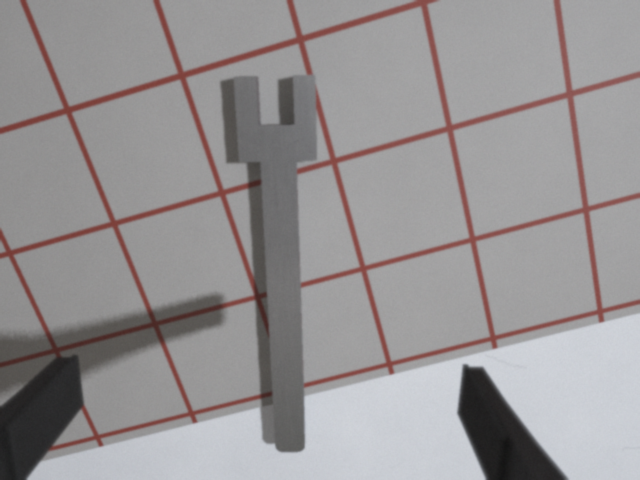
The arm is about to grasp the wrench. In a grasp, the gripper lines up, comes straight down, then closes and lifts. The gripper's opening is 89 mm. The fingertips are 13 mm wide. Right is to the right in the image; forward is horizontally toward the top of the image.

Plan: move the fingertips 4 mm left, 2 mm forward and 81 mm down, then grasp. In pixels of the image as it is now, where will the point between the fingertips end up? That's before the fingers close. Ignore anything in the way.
(280, 266)

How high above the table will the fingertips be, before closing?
16 mm

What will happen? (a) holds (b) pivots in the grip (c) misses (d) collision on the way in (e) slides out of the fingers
c

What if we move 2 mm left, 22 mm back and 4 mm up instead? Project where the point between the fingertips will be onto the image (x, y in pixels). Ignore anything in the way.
(264, 477)

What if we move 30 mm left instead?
(142, 384)

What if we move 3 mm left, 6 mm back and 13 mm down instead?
(264, 377)

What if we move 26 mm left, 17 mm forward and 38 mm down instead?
(194, 265)
